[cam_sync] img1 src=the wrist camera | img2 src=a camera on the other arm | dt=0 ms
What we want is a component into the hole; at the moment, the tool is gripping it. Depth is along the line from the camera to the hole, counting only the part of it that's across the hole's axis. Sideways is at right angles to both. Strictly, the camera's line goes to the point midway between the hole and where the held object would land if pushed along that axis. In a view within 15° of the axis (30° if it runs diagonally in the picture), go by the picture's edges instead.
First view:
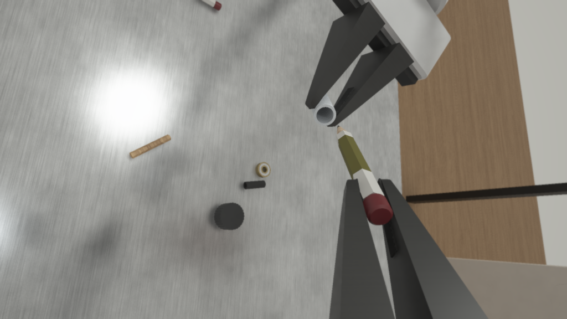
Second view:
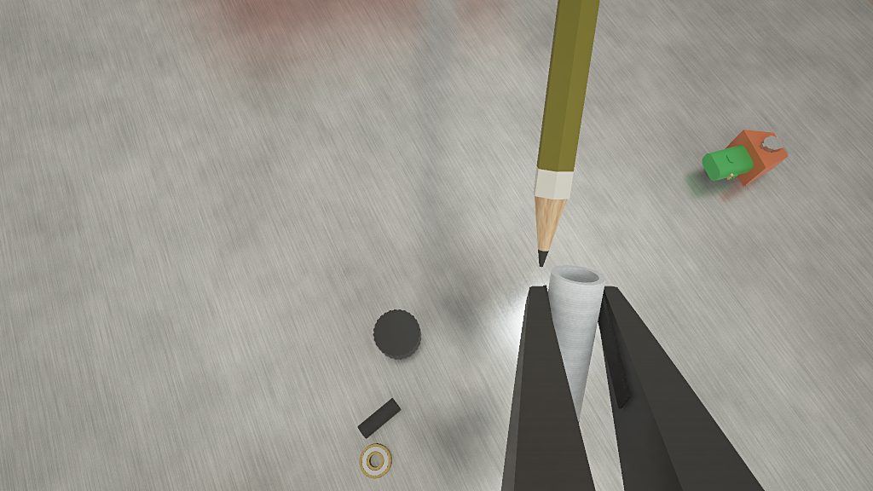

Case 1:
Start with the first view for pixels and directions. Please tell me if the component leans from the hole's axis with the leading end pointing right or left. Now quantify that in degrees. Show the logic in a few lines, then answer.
Leading end at (338, 126)
50 mm back along its center line: (354, 161)
If it were straight, that would be at (354, 161)
The difference has a component of 0.0 px right
At about 2.01 px/mm, that's 0.0 / 2.01 = 0.0 mm
Its rear end leans asin(0.0 / 50) = 0° that way
So: 0°
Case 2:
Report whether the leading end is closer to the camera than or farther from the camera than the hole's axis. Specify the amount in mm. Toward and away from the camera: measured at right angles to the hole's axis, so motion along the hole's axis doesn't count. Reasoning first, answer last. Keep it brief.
The first view: leading end at (338, 126), hole at (325, 115)
The second view: leading end at (541, 266), hole at (578, 274)
Let g be the gap along the axis, d the offset away from the first view's camera, and s the offset to the right in the first view
s ≈ 5.0 mm
In the first view it looks 9.7 mm out along the axis: 0.35 g + 0.94 d - 0.03 s = 9.7
In the second view it looks 0.5 mm out along the axis: 0.94 g - 0.34 s = 0.5
Solving: g = 2.3 mm, d = 9.6 mm
So: 9.6 mm farther
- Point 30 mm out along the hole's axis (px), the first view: (331, 132)
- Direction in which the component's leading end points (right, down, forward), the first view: [-0.01, -0.45, 0.89]
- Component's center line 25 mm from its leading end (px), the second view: (554, 173)
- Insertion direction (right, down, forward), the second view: [-0.06, 0.95, 0.31]
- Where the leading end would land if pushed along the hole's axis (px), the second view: (539, 274)
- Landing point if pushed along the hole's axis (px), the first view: (337, 124)
